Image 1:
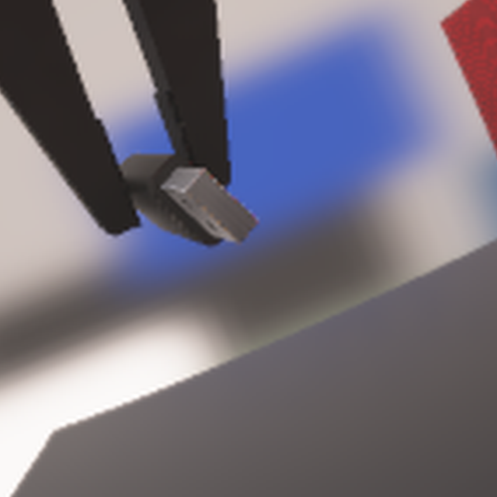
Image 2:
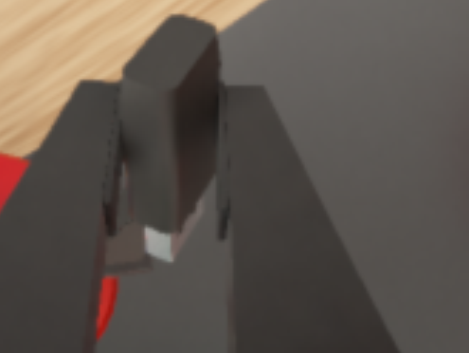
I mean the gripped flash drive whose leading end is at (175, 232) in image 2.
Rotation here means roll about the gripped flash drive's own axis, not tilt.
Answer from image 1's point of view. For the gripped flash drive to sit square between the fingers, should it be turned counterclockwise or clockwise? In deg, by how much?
Clockwise, 26°
